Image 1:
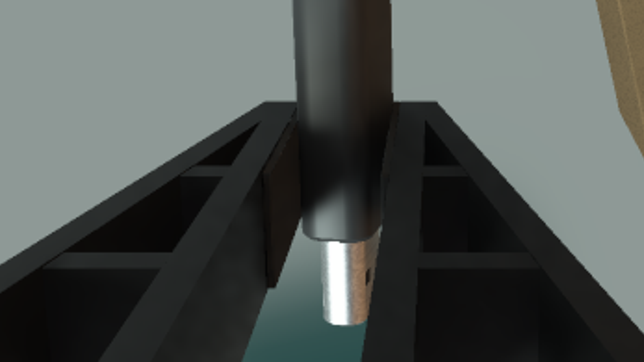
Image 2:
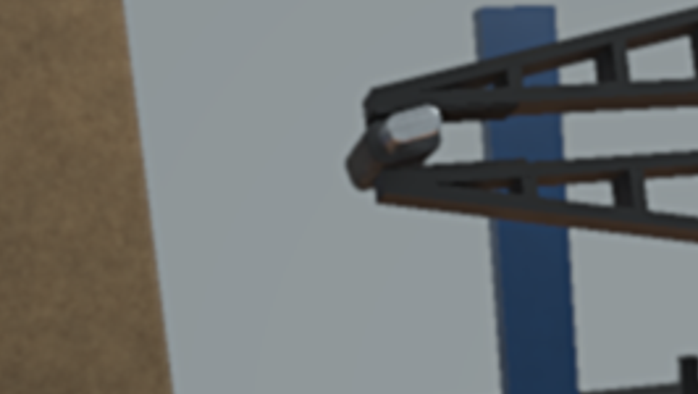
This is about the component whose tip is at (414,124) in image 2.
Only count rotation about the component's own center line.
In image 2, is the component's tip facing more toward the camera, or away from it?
Toward
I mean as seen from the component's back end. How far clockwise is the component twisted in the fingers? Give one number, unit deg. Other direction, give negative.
13
